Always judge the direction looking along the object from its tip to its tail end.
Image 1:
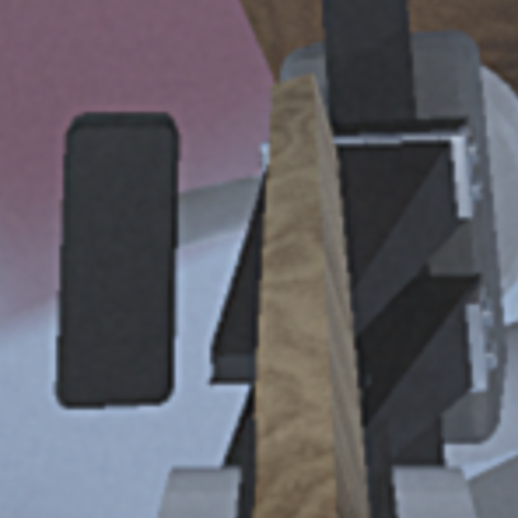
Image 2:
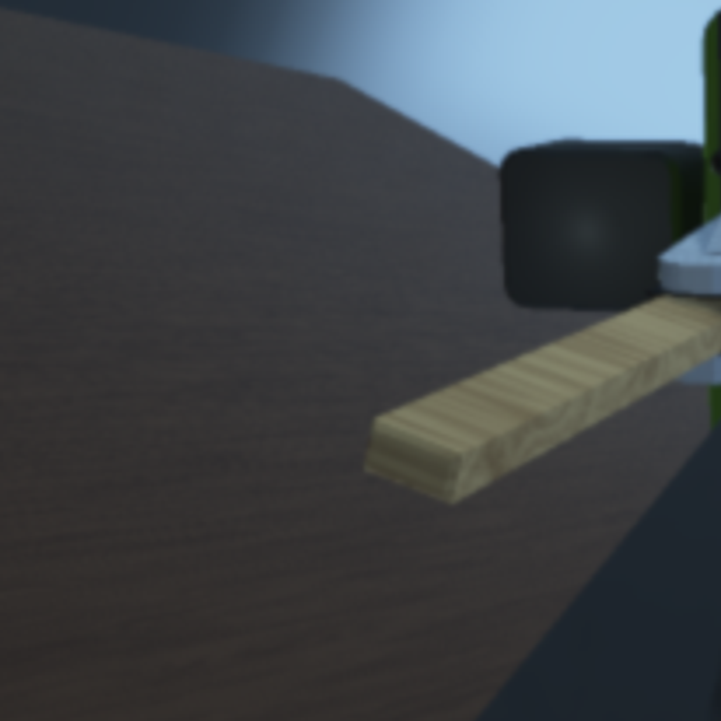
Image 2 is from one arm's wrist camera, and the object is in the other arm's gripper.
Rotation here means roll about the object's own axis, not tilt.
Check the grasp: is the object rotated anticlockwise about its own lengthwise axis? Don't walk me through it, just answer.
no

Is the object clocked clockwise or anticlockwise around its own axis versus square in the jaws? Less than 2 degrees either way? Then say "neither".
clockwise
